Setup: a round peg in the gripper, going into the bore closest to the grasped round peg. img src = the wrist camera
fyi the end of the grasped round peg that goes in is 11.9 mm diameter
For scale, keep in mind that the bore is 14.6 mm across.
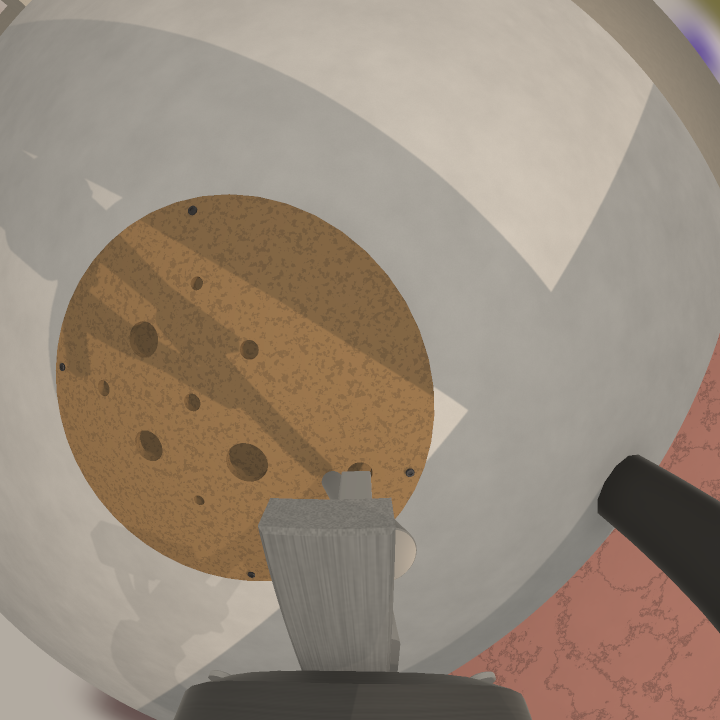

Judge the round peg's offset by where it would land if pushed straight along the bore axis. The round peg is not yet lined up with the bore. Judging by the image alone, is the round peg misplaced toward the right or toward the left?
Toward the left
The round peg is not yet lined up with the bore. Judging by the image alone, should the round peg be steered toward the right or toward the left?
Toward the right
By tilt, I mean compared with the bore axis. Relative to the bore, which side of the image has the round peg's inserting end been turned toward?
Left
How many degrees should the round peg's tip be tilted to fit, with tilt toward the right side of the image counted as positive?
11.3°
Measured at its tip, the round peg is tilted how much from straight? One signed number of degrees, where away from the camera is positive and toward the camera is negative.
+13.2°
